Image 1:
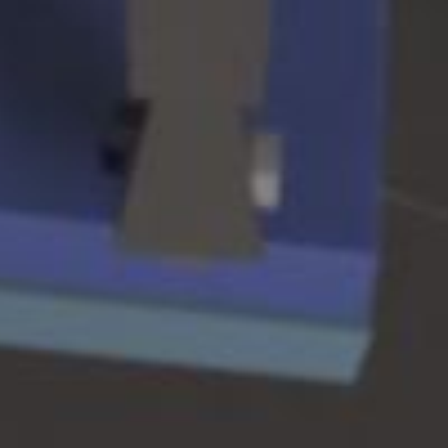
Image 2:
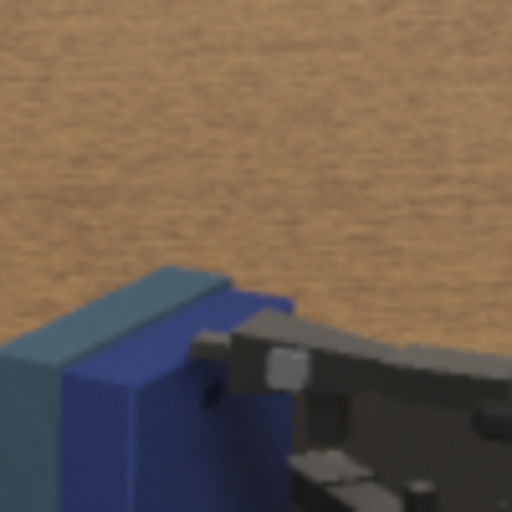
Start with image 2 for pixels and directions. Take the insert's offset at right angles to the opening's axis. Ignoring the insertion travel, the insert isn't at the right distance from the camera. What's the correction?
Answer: Move it farther from the camera.

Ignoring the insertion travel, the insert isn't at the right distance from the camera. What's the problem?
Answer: It's too close to the camera.

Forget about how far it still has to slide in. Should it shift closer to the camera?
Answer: No

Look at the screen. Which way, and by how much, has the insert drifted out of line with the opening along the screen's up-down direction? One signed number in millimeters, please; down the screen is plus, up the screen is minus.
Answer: -7.4 mm

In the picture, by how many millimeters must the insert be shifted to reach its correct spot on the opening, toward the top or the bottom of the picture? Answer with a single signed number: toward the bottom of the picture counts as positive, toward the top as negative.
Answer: +7.4 mm

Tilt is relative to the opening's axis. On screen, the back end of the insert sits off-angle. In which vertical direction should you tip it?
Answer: Down

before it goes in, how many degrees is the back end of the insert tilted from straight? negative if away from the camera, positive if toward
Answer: -4°

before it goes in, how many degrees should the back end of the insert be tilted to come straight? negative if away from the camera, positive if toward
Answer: +4°
